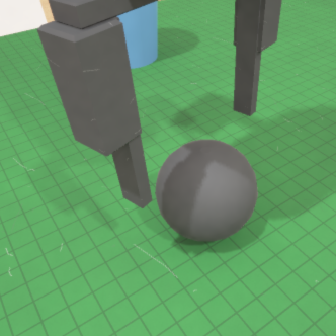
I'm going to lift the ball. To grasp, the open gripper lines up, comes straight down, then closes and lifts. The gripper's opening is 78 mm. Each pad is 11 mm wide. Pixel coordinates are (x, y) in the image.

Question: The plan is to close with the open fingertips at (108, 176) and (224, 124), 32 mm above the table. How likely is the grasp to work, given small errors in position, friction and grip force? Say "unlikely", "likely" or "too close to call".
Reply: unlikely
